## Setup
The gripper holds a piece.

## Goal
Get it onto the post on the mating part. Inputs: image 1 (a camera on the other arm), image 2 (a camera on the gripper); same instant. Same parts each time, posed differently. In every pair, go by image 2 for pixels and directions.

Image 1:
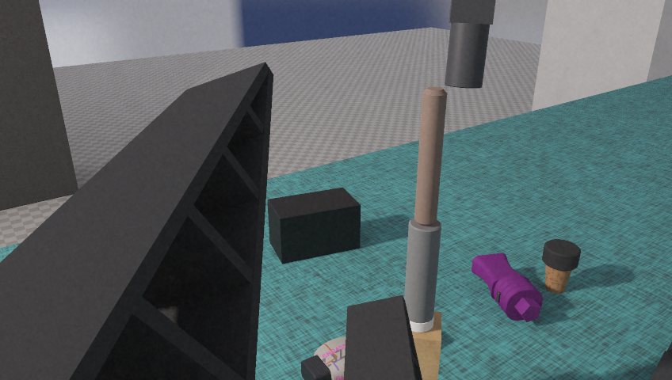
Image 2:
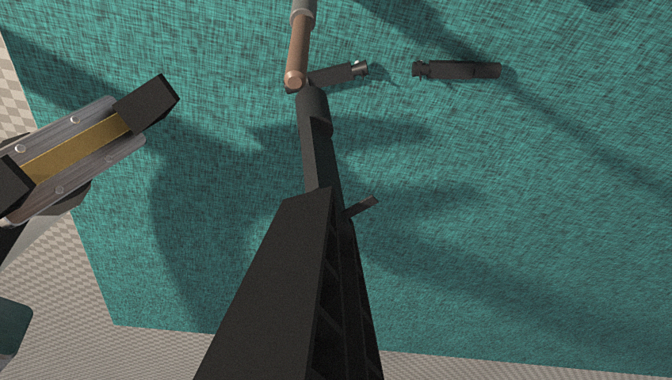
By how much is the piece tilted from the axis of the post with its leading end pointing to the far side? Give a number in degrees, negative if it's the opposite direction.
3.4
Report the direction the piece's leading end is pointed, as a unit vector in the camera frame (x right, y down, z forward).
[-0.12, -0.70, 0.71]

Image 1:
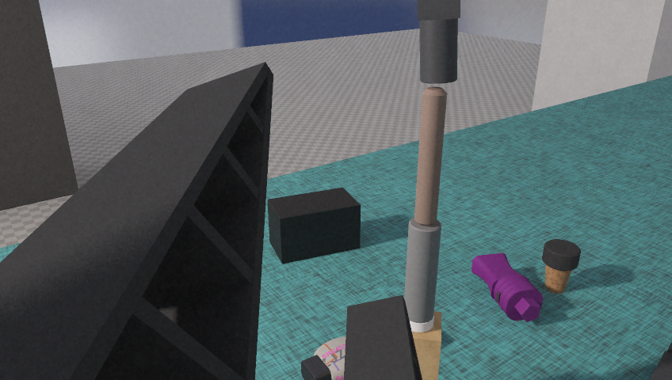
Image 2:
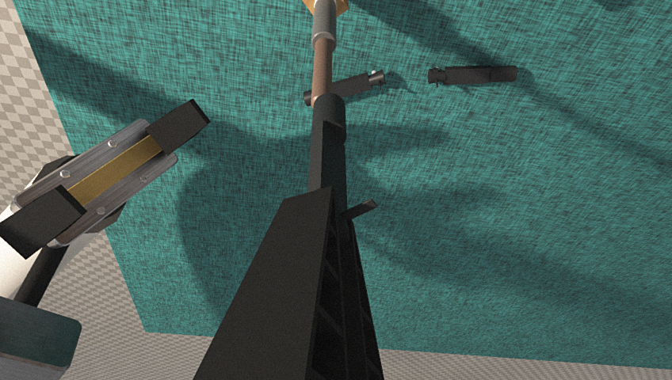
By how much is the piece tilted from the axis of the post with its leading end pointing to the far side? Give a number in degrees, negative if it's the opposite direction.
5.1
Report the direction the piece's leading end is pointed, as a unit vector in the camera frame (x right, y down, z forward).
[-0.01, -0.67, 0.74]
